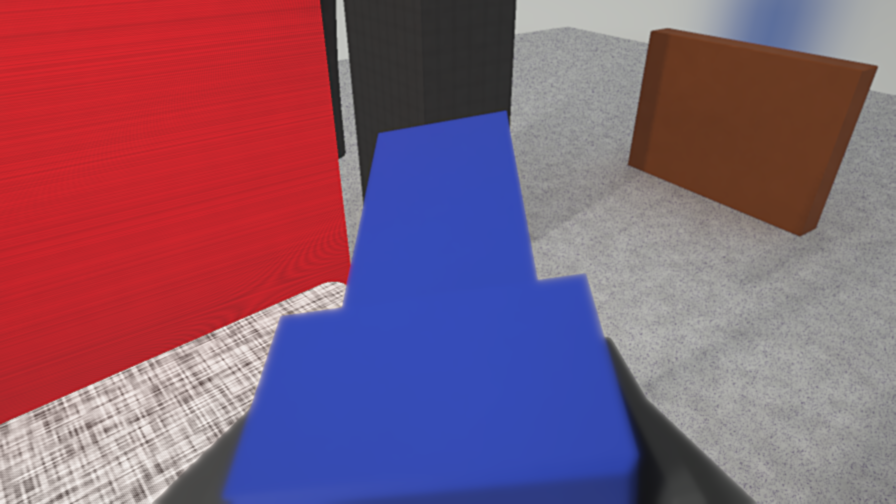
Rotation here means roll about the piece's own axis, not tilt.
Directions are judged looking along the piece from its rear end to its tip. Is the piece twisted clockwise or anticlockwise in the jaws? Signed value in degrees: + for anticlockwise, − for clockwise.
10
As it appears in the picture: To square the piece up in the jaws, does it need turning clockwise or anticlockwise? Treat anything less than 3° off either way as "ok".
Clockwise
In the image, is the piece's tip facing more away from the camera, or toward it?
Away
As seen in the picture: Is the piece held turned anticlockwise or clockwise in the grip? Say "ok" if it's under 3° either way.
Anticlockwise
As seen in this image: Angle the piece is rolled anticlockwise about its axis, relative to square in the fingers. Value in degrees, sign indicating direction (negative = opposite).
10
